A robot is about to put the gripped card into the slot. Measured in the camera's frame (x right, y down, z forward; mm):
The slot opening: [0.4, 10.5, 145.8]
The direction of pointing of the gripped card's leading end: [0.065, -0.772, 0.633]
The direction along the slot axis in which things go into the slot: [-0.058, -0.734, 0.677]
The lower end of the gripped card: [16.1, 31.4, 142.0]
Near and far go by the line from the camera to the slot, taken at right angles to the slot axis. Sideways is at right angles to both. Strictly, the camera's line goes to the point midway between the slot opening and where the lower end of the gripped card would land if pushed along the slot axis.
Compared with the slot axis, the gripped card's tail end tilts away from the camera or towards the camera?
away
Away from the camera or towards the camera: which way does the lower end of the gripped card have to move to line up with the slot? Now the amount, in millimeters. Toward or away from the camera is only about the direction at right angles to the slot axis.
towards, 12.9 mm
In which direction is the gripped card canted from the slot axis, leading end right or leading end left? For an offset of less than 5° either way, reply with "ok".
right
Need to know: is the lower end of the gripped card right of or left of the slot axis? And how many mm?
right, 13.3 mm
